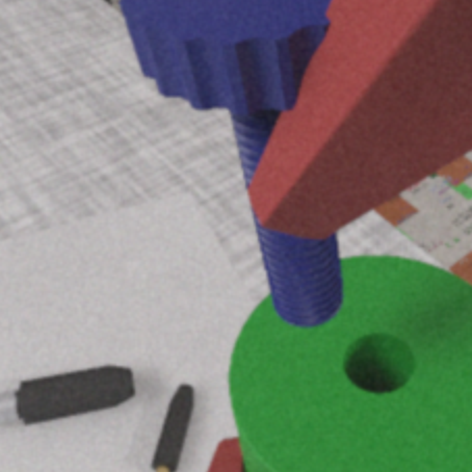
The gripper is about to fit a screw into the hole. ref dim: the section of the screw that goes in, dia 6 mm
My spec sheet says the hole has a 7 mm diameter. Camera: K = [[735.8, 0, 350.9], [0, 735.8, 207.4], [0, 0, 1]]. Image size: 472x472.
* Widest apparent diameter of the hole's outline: 72 px
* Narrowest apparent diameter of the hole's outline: 61 px
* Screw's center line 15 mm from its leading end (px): (286, 167)
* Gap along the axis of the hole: 13 mm

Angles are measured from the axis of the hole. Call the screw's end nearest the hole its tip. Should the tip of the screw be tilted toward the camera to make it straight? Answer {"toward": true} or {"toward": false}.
{"toward": true}
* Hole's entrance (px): (378, 362)
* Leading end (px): (309, 299)

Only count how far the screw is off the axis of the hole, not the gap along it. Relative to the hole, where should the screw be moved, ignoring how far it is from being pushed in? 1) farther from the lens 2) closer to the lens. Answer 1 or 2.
1

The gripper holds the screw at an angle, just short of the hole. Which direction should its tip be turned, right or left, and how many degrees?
Left, 3 degrees
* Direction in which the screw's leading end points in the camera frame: [0.06, 0.69, 0.72]

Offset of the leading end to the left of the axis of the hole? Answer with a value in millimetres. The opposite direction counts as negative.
+6

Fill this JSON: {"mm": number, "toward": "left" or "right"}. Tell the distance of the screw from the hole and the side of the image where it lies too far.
{"mm": 6, "toward": "left"}
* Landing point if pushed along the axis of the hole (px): (316, 383)
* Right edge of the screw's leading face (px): (344, 297)
